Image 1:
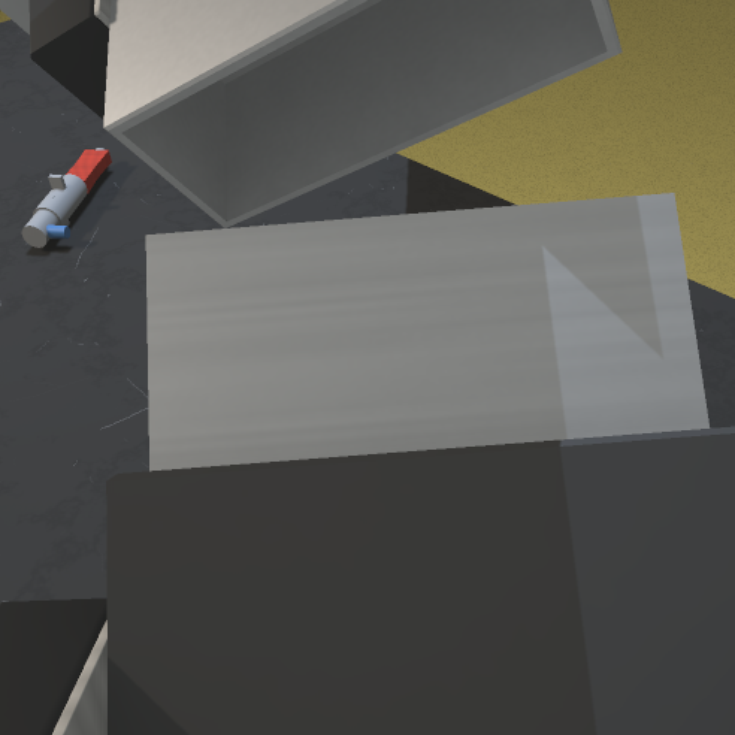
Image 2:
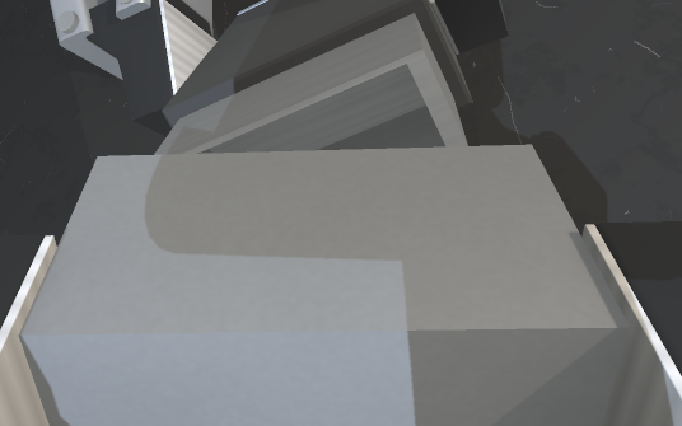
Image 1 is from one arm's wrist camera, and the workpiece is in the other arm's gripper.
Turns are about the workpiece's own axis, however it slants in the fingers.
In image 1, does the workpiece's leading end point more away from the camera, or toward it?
toward
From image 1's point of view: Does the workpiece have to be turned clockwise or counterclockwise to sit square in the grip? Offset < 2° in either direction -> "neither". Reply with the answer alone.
neither
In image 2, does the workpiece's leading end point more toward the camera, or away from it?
away
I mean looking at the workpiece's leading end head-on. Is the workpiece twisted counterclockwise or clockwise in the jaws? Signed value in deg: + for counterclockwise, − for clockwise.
0
